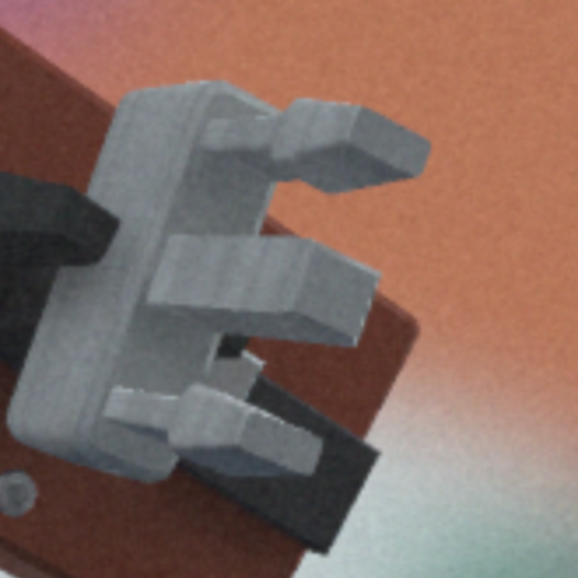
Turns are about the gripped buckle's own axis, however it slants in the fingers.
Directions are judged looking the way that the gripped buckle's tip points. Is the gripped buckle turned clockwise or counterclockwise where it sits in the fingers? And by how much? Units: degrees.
clockwise, 9°
